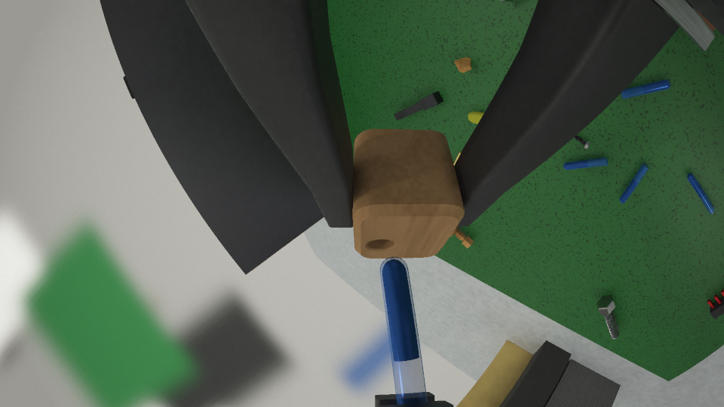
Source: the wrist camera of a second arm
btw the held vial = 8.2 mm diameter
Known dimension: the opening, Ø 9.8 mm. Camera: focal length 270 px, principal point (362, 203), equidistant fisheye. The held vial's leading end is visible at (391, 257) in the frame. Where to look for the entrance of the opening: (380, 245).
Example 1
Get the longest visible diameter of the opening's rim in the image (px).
28

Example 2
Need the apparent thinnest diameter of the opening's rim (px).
11

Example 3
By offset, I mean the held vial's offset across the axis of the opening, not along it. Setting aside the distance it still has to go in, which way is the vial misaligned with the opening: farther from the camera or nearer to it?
Nearer

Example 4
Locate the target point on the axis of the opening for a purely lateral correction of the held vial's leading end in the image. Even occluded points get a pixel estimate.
(381, 270)

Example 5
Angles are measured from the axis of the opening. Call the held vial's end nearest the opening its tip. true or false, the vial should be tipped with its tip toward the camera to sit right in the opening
false

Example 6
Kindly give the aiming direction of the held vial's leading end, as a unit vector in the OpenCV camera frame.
[-0.11, -0.89, 0.45]

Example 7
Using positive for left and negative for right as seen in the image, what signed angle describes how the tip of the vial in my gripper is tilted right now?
6°

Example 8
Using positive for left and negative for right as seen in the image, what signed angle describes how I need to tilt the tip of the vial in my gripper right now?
-6°

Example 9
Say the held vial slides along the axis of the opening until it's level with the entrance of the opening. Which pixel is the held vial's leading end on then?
(390, 229)

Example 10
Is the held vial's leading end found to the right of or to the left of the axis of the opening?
Right

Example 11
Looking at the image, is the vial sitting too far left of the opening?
No
